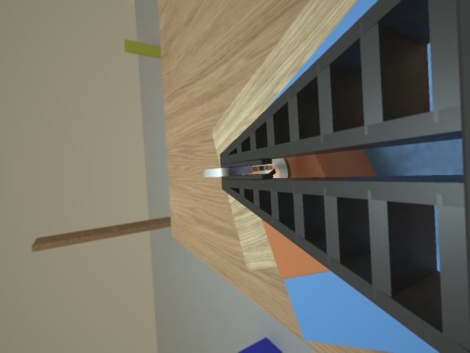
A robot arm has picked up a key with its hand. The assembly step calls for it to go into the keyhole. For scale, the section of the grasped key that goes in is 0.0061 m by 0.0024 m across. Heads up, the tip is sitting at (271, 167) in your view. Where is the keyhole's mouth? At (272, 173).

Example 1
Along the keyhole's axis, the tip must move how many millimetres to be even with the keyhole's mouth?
2.3 mm
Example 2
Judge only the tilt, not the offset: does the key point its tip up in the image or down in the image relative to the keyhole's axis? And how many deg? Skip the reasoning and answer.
up, 1°
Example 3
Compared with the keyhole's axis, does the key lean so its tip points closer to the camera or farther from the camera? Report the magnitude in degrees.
farther, 6°
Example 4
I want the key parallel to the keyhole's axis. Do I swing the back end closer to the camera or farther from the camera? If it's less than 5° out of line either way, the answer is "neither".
farther
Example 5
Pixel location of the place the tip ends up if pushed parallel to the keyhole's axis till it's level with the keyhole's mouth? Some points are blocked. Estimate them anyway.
(274, 167)
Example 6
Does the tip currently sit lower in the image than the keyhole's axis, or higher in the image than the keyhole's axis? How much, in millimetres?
higher, 3.2 mm
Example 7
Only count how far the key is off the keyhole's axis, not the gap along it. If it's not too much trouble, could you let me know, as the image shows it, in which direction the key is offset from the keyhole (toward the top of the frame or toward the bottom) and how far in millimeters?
Toward the top of the frame, 3.2 mm
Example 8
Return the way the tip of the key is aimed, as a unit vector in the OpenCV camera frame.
[0.78, -0.09, 0.62]
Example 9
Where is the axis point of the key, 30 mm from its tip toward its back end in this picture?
(226, 171)
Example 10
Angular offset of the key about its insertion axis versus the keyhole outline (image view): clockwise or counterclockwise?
clockwise
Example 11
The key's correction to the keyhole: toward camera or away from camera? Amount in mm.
Away from camera, 2.2 mm.
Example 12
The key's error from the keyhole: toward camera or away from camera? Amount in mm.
Toward camera, 2.2 mm.
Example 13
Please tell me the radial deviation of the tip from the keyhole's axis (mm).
3.9 mm
